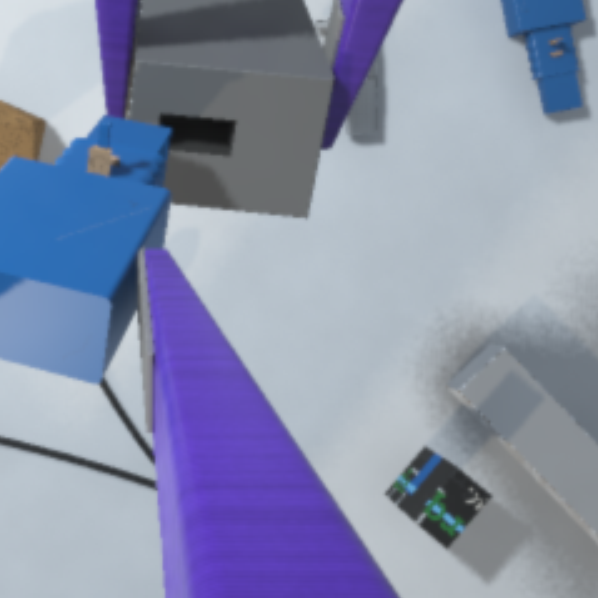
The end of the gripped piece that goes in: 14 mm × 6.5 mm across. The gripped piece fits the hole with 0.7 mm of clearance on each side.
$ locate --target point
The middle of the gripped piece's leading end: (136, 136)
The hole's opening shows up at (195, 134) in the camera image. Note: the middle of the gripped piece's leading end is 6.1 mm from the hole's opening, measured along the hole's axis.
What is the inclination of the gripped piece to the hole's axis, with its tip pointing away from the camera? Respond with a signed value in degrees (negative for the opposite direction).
1.0
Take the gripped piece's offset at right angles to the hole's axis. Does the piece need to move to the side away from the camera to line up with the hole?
Yes
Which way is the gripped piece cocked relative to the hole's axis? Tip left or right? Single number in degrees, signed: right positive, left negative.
11.8
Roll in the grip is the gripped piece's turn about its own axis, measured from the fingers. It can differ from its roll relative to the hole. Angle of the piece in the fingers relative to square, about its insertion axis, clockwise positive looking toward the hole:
+6.8°
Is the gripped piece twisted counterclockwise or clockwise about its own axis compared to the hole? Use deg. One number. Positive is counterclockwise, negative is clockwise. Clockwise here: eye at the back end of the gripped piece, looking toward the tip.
-1.2
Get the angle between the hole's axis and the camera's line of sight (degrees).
22.3
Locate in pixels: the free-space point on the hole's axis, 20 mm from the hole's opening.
(197, 175)
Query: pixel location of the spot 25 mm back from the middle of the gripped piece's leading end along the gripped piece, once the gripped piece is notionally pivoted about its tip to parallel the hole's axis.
(131, 189)
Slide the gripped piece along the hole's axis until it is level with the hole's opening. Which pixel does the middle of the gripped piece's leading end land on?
(137, 124)
